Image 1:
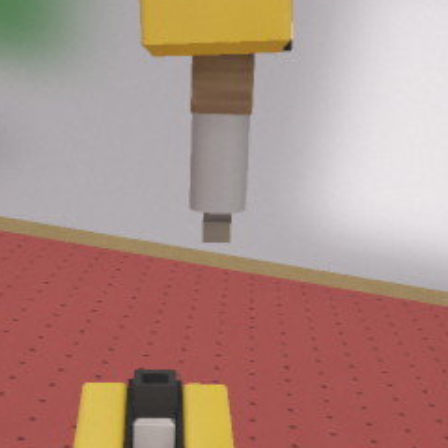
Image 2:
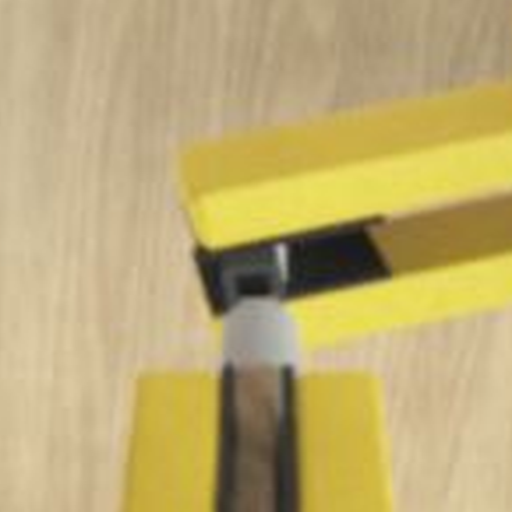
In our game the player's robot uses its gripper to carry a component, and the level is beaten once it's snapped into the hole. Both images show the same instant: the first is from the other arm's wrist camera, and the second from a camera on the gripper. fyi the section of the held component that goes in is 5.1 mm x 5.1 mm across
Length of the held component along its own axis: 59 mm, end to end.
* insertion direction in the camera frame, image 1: [-0.02, 0.95, 0.32]
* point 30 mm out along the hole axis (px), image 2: [250, 390]
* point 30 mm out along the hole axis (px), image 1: [157, 230]
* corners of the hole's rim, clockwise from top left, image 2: [233, 277], [268, 272], [273, 303], [238, 307]
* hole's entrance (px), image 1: [155, 377]
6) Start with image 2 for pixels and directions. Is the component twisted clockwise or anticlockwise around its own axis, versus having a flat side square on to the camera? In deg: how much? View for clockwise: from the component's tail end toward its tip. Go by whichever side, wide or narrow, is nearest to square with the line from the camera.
Hard to tell from this view: probably between 6° clockwise and 22° anticlockwise. I'd look again from closer, or from another side.
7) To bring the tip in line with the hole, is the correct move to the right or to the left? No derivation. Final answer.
left
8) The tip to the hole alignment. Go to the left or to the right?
left
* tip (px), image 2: [261, 313]
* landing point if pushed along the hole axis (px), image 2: [263, 222]
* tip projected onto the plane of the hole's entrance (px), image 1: [210, 384]
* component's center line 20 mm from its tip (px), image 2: [259, 390]
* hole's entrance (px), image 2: [253, 290]
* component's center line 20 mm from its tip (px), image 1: [220, 129]
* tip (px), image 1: [216, 239]
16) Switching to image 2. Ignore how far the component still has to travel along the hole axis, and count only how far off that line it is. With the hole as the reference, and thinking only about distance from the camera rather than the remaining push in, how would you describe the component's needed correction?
Further from the camera
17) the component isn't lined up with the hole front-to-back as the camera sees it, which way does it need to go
back, away from the camera
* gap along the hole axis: 29.1 mm
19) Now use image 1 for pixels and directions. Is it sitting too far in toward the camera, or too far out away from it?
Too far in toward the camera
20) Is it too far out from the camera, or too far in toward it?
Too far in toward the camera, 2.8 mm.
